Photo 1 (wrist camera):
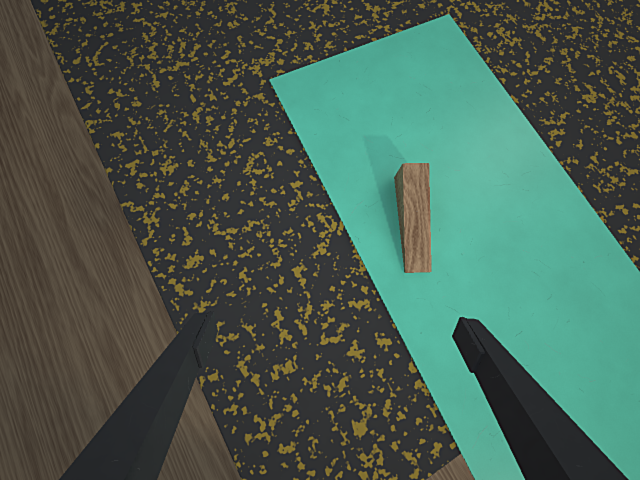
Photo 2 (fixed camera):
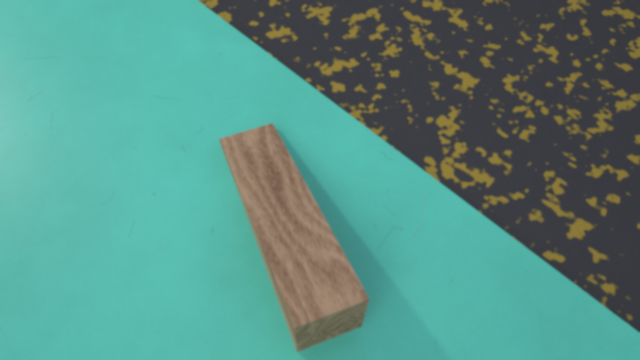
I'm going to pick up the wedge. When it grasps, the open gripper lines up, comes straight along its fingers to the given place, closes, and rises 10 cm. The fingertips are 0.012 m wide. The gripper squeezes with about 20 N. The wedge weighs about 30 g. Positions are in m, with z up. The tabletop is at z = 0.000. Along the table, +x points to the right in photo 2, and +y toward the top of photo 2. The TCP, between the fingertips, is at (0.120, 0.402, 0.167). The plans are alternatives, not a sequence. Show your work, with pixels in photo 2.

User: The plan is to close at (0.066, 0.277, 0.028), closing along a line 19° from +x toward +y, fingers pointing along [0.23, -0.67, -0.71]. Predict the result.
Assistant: Open fingertips: (163, 228) and (400, 163)
Their height above the table: 0.028 m
Way in: clear.
Between the pads: nothing. They close 0.008 m short of it.
Answer: The fingers miss it, and close on air.

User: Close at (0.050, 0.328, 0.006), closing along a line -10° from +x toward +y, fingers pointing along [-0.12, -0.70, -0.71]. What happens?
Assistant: Open fingertips: (164, 113) and (361, 142)
Their height above the table: 0.006 m
Way in: clear.
The fingers overlap it by 0.002 m from their tips.
They meet a corner or a slope.
That's too steep for friction to hold.
Answer: It slips out of the fingers as they lift.

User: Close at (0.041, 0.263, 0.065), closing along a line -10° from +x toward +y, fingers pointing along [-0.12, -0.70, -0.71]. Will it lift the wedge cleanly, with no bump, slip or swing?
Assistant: Open fingertips: (60, 148) and (355, 194)
Their height above the table: 0.065 m
Way in: clear.
Between the pads: nothing. They close 0.043 m short of it.
Answer: No

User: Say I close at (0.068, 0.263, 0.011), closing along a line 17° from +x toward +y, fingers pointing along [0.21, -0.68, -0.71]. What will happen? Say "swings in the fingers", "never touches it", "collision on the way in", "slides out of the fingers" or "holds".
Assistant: Open fingertips: (174, 277) and (405, 216)
Their height above the table: 0.011 m
Way in: clear.
The fingers overlap it by 0.015 m from their tips.
Width at the pads: 0.028 m
Once gripped, the pads press on it head-on.
Weight: about 30 g
Center of mass: (294, 242)
The pads can hold that.
Answer: holds
